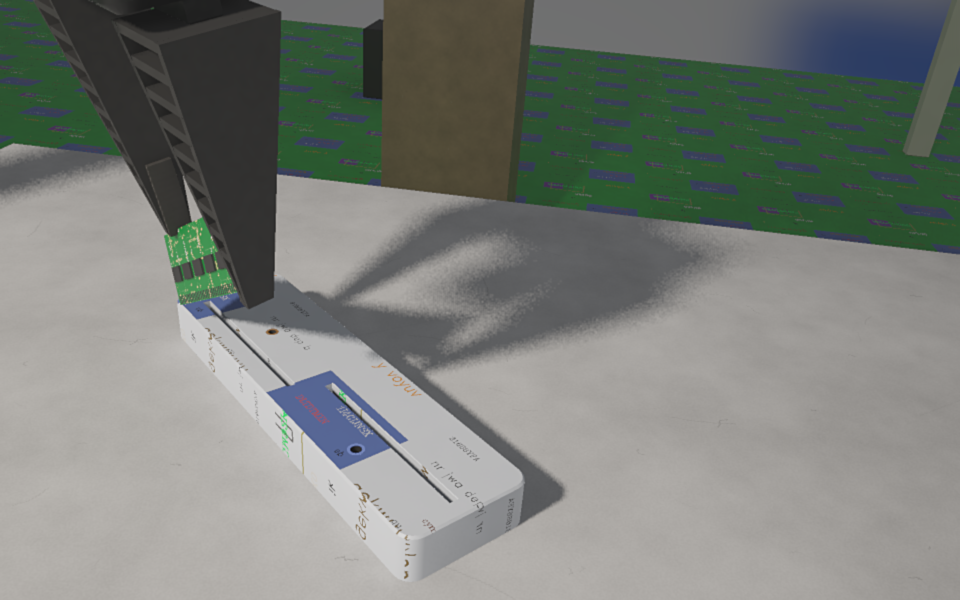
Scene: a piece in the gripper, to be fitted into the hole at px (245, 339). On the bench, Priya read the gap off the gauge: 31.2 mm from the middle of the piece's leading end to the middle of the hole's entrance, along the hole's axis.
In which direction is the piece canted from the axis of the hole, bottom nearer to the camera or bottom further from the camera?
nearer

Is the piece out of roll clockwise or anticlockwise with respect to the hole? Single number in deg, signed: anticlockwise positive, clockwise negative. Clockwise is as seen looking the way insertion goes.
0

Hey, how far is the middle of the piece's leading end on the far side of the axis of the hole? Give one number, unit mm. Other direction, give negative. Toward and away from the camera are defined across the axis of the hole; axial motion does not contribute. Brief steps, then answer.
Bottom at (213, 297), hole at (245, 339)
Gap along the axis ≈ 31.2 mm
Pushed straight in, it lands at (219, 363)
Its miss has a component of 21.3 px nearer to the camera
Scale that way ≈ 1.22 px/mm
Offset = 21.3 / 1.22 = 17.5 mm
So: -17.5

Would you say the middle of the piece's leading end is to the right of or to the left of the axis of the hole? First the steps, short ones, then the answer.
Bottom at (213, 297), hole at (245, 339)
Gap along the axis ≈ 31.2 mm
Pushed straight in, it lands at (219, 363)
Its miss has a component of 27.9 px to the left
Scale that way ≈ 2.44 px/mm
Offset = 27.9 / 2.44 = 11.4 mm
So: left
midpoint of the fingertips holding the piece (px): (215, 262)
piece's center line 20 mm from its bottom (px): (201, 248)
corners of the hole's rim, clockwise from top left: (203, 302), (210, 300), (294, 383), (286, 385)
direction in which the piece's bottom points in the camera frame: [0.21, 0.98, 0.07]
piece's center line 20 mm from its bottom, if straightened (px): (208, 252)
